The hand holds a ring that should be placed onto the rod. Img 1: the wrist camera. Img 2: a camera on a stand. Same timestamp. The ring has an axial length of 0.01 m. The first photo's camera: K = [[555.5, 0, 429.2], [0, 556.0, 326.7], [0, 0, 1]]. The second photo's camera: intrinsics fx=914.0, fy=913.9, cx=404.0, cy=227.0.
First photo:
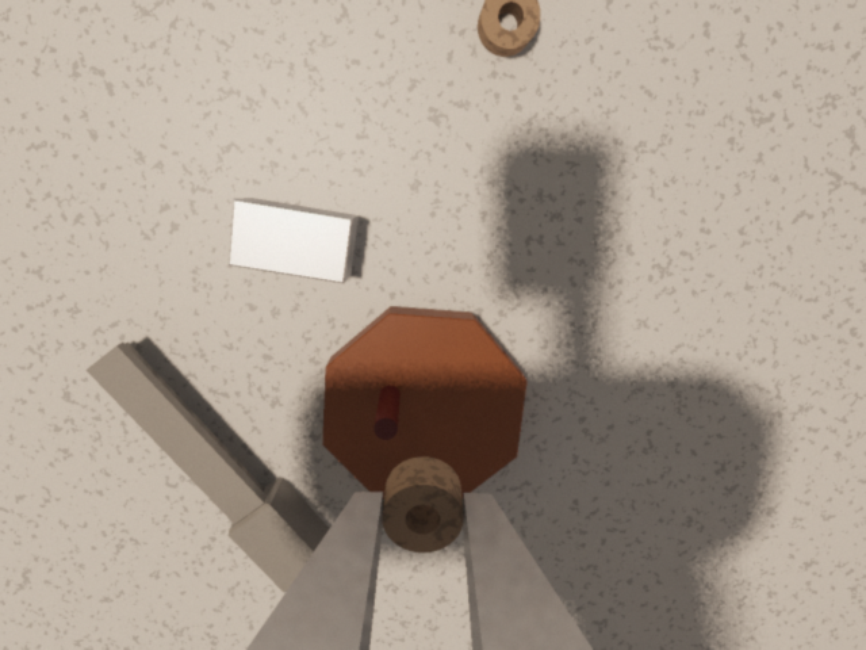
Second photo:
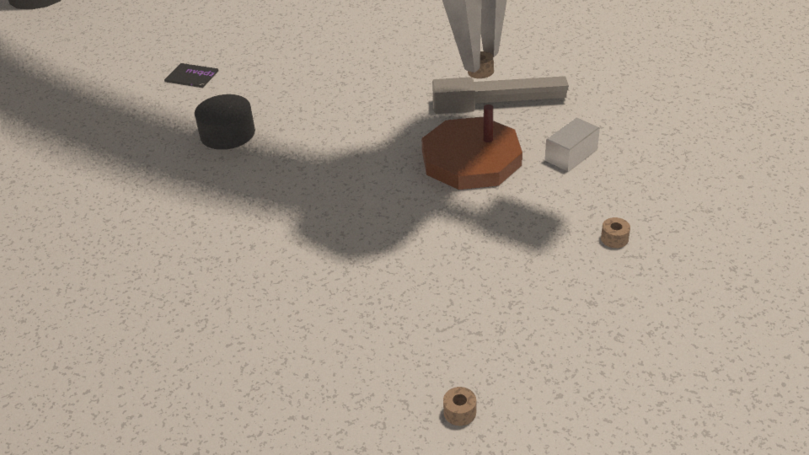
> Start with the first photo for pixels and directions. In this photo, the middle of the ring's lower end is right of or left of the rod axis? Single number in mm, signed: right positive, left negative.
9
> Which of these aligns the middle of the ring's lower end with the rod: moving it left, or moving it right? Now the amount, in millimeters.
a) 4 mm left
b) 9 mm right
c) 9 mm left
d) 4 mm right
c
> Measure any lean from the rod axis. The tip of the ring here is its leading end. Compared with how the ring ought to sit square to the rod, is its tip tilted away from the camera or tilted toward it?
Toward it
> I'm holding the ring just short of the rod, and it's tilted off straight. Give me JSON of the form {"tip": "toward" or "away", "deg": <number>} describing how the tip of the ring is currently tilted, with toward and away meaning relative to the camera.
{"tip": "toward", "deg": 5}
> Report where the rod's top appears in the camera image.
[385, 429]
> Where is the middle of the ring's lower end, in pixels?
[423, 488]
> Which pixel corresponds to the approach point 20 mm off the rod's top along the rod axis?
[381, 467]
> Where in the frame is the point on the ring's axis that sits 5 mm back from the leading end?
[423, 504]
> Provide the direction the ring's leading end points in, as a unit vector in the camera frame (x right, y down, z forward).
[0.00, -0.32, 0.95]
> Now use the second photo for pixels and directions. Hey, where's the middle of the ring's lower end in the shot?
[480, 72]
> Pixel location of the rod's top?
[488, 107]
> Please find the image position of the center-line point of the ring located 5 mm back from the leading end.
[480, 64]
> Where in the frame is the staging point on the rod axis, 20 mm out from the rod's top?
[488, 78]
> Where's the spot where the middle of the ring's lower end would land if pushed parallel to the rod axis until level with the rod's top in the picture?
[480, 114]
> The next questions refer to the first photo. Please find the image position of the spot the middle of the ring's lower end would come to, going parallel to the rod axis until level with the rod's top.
[421, 428]
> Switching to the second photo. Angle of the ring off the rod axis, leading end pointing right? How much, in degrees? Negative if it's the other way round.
3
